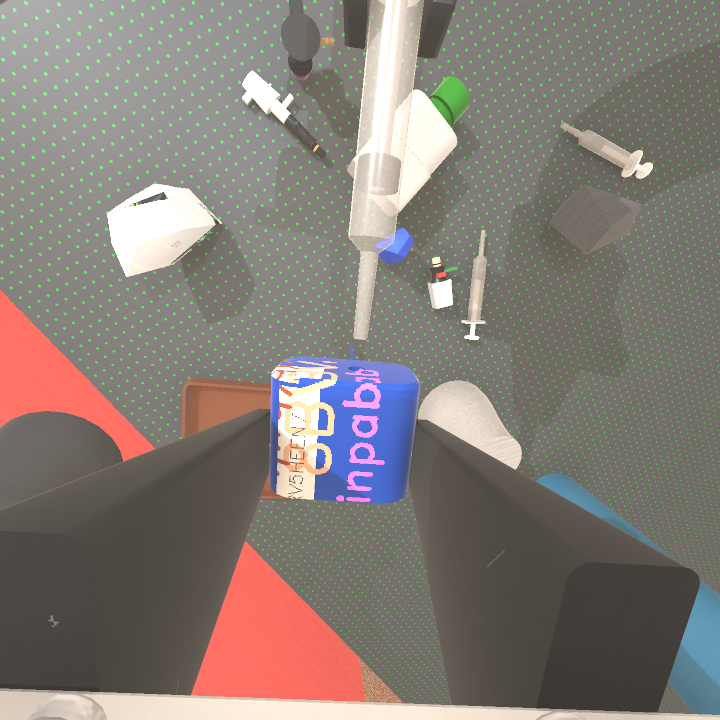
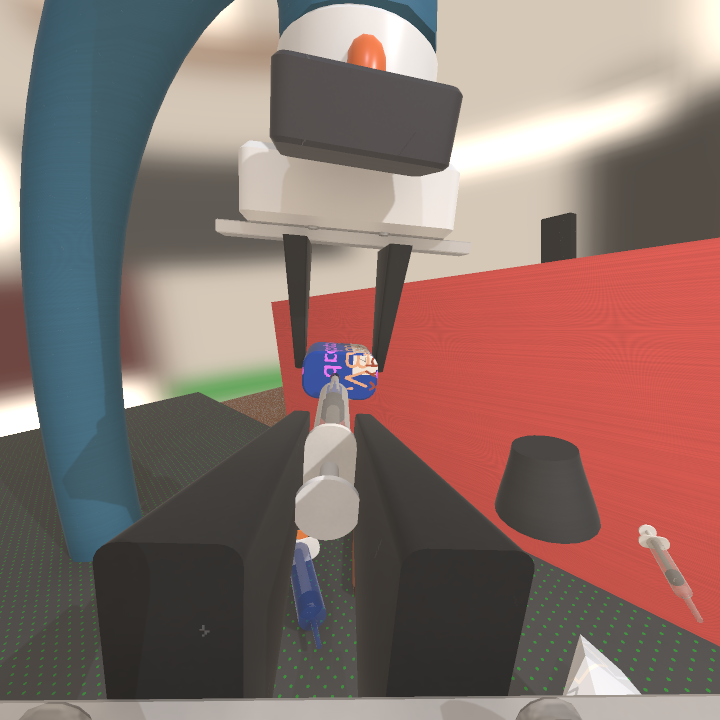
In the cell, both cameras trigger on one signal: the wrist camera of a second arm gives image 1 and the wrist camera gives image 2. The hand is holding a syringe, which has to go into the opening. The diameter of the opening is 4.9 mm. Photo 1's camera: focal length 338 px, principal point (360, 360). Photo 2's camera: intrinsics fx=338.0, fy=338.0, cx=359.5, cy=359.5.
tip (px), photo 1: (360, 338)
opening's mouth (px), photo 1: (356, 368)
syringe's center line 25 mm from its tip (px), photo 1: (371, 236)
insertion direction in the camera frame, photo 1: [-0.08, 0.97, 0.23]
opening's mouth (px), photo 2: (334, 377)
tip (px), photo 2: (335, 379)
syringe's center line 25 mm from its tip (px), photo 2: (333, 395)
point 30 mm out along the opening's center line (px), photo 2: (336, 395)
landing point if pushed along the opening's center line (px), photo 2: (334, 374)
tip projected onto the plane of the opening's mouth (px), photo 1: (357, 370)

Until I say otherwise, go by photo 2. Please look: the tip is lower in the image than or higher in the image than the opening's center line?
higher

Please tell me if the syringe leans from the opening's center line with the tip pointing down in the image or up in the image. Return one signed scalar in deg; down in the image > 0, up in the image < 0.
-1

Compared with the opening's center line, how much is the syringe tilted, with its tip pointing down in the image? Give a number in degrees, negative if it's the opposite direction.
-1

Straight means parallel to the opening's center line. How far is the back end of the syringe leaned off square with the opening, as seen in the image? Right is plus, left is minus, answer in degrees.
-2°

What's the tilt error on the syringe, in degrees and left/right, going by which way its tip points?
2° right

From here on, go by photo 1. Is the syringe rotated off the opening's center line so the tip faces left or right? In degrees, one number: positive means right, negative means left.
-2

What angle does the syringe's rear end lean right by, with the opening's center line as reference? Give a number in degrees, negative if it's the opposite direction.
2
